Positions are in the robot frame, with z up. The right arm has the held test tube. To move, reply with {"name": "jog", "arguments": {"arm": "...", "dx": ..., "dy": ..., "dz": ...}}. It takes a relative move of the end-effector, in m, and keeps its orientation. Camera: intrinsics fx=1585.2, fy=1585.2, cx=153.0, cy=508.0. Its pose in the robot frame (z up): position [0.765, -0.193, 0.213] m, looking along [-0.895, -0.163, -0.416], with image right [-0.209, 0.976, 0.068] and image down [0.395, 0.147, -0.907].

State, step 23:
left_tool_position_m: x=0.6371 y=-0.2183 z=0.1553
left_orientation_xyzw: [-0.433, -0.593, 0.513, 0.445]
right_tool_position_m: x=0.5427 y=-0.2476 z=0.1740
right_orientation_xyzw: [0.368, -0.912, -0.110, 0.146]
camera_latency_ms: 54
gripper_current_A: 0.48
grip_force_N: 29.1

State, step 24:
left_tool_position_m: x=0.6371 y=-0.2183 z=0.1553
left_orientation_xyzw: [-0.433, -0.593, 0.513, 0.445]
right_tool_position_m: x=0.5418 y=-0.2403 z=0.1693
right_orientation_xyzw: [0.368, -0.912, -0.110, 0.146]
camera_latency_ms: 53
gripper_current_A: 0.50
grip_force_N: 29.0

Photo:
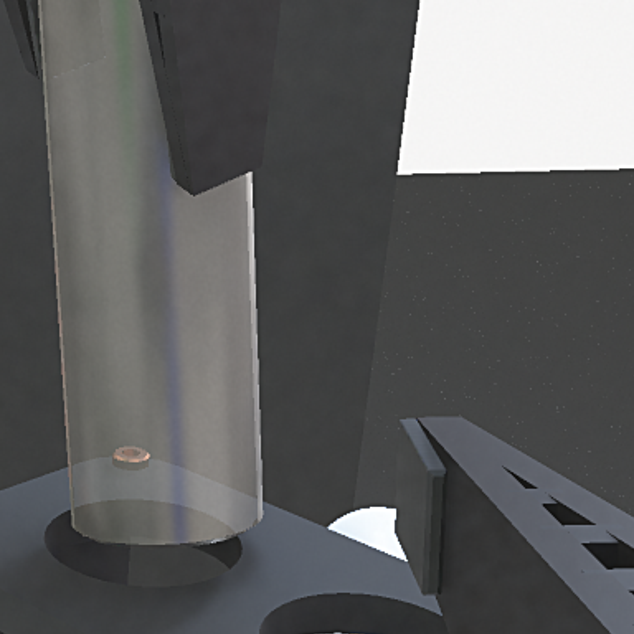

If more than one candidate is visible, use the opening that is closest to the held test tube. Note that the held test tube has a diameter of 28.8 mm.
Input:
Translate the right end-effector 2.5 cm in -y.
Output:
{"name": "jog", "arguments": {"arm": "right", "dx": 0.0000, "dy": -0.0250, "dz": 0.0000}}

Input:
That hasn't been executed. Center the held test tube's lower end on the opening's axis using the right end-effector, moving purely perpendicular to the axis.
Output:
{"name": "jog", "arguments": {"arm": "right", "dx": -0.0014, "dy": -0.0038, "dz": 0.0000}}
